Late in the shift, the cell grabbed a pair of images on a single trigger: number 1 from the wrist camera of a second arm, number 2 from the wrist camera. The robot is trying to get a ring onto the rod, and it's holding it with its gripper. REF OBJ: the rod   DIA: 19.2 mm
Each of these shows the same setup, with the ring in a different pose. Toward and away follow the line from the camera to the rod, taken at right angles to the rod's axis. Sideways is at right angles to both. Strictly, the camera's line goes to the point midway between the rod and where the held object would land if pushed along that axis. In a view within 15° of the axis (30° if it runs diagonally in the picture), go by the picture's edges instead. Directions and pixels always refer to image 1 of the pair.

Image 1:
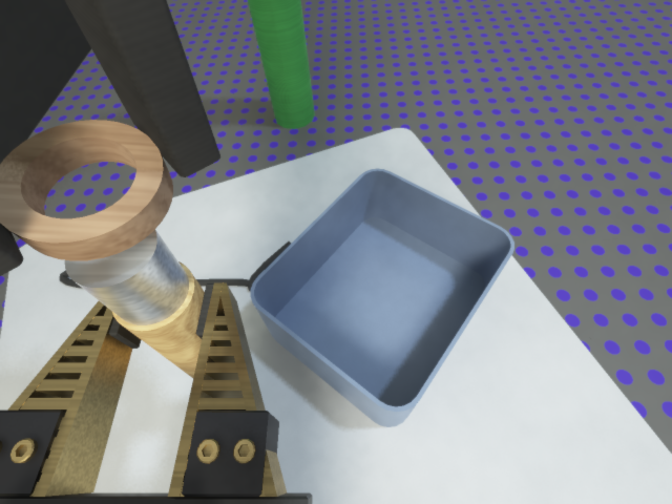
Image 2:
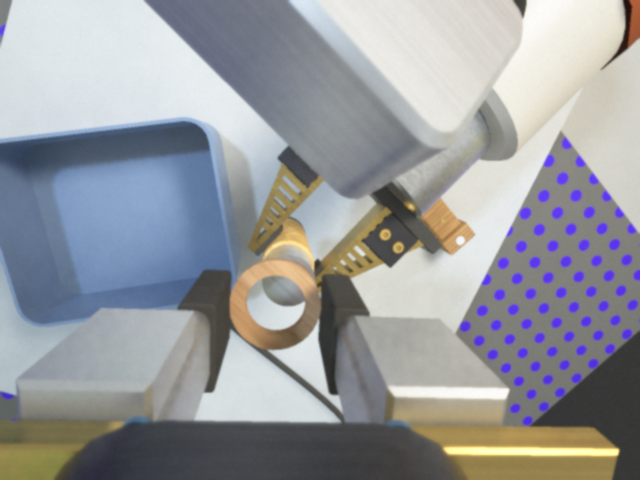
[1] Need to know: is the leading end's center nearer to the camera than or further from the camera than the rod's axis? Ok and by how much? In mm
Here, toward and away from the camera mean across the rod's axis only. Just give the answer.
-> further, 4.0 mm
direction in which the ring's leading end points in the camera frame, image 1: [-0.10, 0.47, 0.88]

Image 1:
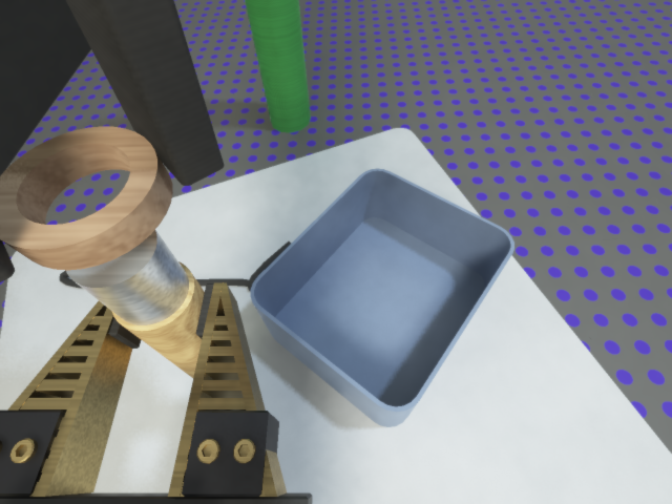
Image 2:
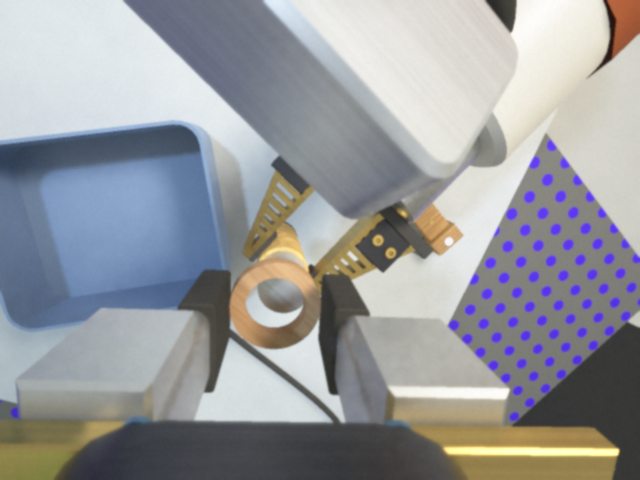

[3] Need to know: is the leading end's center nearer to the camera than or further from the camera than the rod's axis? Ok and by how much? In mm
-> further, 0.3 mm
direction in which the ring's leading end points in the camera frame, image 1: [0.03, 0.52, 0.85]

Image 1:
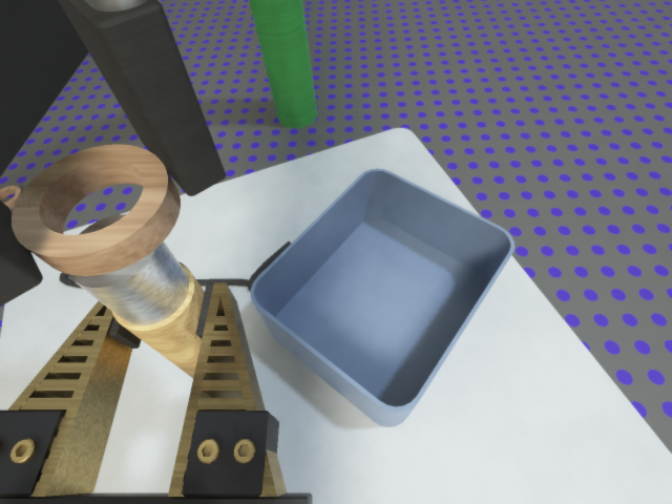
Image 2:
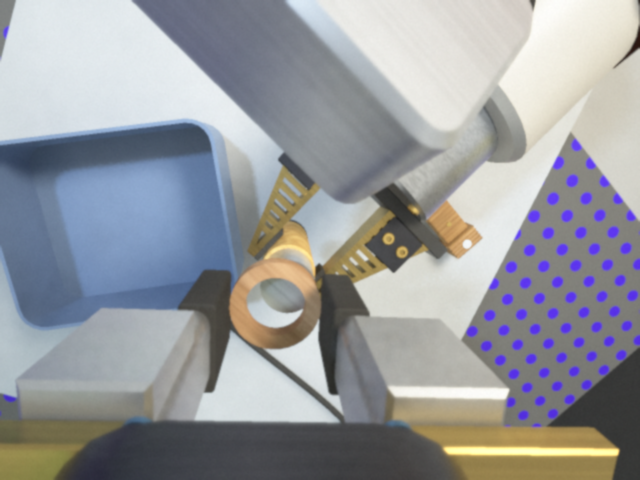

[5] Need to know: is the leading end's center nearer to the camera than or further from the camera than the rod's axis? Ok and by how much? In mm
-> further, 2.9 mm
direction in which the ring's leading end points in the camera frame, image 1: [0.01, 0.54, 0.84]
